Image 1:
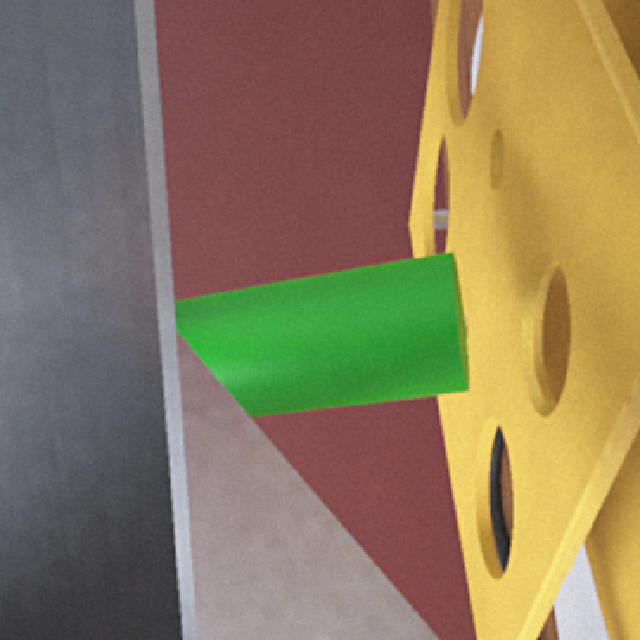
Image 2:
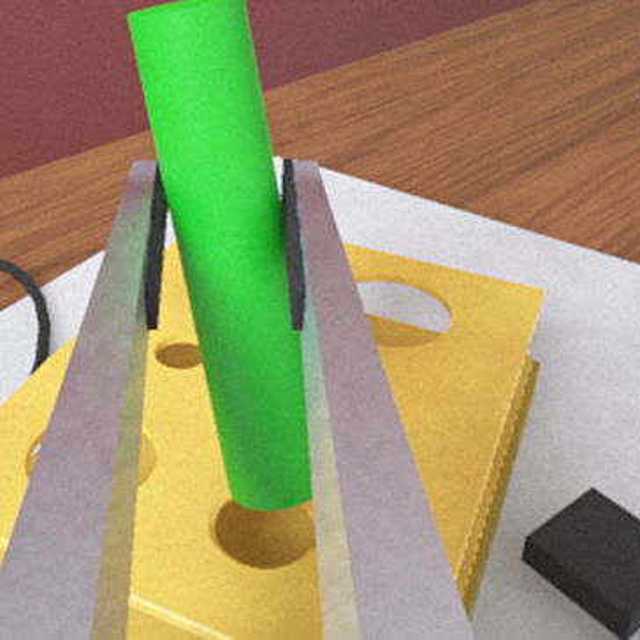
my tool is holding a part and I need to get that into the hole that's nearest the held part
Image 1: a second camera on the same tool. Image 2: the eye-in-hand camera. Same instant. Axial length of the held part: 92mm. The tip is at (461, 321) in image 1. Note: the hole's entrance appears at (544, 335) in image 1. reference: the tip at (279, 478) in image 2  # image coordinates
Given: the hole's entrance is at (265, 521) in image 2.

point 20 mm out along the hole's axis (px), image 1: (397, 340)
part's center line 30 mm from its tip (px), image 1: (256, 352)
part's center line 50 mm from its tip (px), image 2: (231, 236)
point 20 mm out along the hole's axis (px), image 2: (267, 443)
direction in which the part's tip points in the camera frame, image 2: [0.19, 0.95, 0.24]
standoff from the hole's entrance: 11.3 mm
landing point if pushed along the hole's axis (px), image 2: (277, 521)
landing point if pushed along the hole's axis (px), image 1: (546, 318)

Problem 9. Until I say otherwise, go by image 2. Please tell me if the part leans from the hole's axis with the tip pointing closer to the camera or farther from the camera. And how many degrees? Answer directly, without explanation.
closer, 11°

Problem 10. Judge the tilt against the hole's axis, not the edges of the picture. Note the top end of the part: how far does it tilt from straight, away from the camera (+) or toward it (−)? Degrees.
11°

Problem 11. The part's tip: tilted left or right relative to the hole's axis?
right

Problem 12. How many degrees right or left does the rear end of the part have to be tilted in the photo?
11° right.
